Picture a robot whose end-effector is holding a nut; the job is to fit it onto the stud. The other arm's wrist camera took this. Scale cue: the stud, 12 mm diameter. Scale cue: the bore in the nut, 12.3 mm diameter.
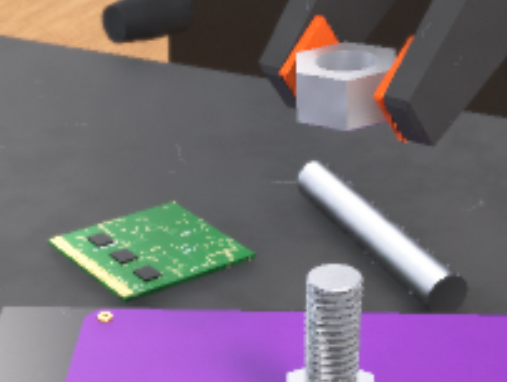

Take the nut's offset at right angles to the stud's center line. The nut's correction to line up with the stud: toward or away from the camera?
Toward
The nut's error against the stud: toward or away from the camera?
Away
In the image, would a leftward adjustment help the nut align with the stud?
Yes
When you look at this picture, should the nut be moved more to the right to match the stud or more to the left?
left
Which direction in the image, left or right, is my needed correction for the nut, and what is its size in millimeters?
Left, 1.2 mm
